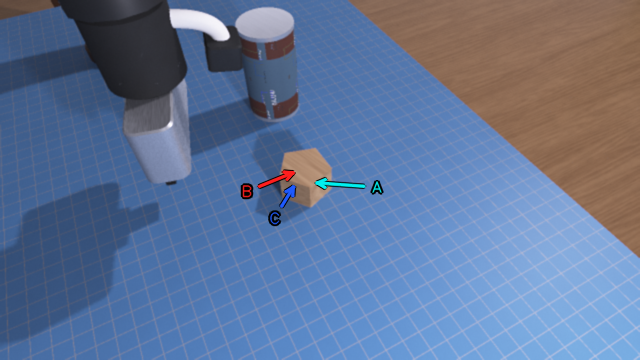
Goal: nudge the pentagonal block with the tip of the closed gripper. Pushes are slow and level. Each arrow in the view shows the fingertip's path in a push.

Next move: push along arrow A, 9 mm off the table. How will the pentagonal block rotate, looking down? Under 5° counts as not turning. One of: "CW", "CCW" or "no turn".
no turn
